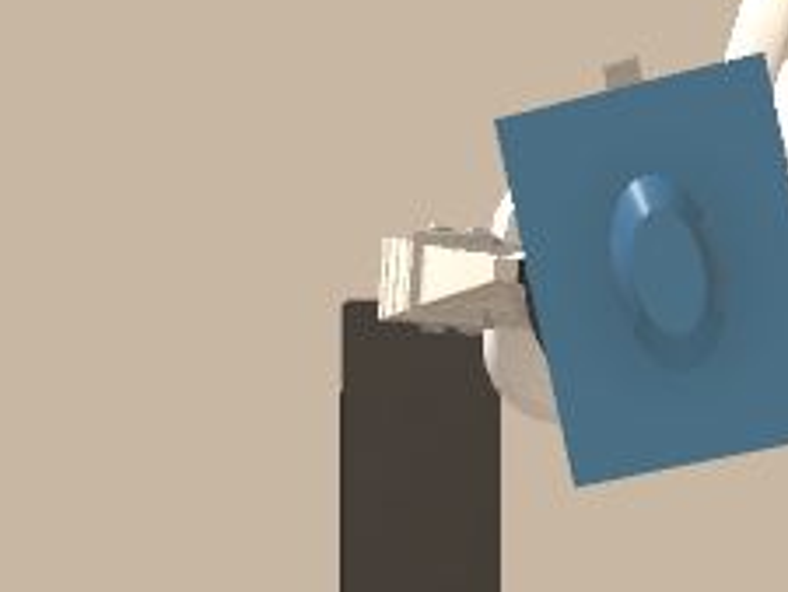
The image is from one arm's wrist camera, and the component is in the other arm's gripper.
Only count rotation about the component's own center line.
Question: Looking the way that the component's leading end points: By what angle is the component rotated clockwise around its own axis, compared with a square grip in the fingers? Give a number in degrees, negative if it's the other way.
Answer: 16
